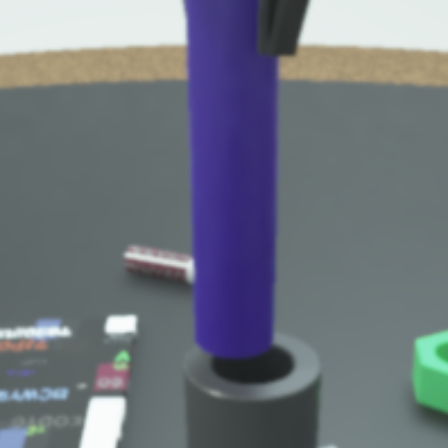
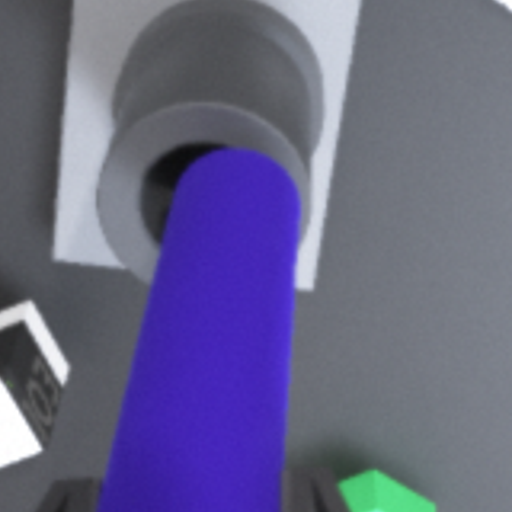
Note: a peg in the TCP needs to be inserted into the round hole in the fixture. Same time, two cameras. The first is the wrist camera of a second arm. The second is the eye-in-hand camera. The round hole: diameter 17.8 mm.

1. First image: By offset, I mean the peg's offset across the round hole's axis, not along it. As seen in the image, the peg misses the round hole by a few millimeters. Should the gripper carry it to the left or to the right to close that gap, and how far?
To the right, 4 mm

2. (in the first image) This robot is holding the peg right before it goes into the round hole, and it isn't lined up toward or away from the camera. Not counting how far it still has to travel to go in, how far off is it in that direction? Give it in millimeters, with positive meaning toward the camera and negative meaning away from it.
-3 mm

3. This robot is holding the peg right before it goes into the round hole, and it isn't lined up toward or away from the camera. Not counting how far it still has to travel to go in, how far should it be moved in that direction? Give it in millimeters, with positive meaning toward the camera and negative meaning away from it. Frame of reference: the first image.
+3 mm

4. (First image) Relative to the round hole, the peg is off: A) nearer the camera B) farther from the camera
B
